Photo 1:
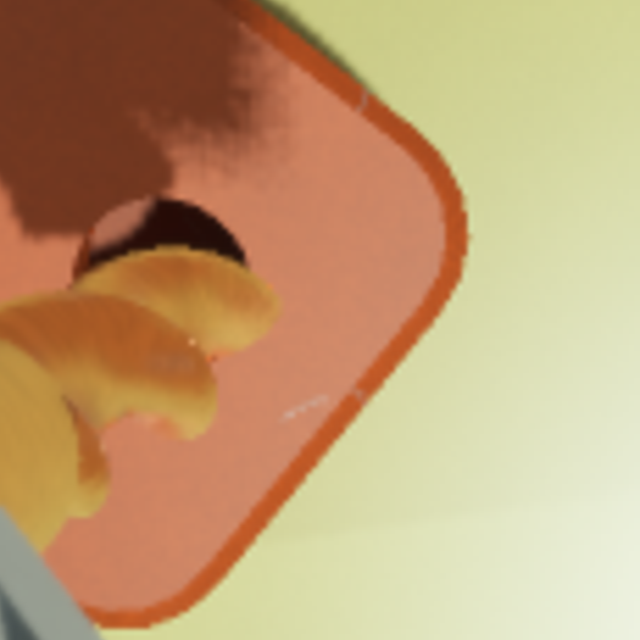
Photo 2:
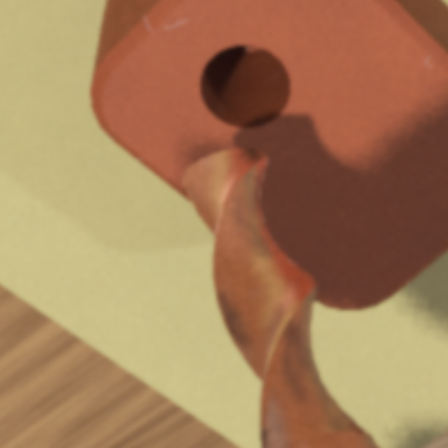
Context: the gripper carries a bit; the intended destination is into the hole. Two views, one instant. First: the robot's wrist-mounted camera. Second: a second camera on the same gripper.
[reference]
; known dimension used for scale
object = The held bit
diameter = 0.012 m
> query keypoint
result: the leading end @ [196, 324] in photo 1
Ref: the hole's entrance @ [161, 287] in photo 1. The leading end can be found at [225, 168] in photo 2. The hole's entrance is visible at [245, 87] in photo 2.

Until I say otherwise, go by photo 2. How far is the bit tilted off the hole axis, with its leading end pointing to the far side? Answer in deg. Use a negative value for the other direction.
-1
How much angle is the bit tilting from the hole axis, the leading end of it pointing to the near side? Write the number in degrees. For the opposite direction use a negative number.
1
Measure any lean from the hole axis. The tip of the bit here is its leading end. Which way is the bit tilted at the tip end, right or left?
Left
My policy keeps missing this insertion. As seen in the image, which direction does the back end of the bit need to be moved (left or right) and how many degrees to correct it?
Left, 10 degrees
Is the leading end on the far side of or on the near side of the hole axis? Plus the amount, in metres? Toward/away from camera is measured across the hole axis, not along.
0.000 m
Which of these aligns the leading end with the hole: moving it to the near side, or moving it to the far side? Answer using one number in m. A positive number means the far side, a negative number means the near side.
0.000
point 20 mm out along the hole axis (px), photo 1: [152, 314]
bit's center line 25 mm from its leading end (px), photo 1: [119, 365]
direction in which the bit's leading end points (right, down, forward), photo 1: [0.34, 0.05, 0.94]
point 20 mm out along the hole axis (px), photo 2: [247, 151]
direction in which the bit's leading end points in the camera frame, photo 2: [-0.28, -0.63, 0.72]
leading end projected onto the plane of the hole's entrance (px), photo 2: [224, 85]
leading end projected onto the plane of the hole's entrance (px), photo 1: [202, 288]
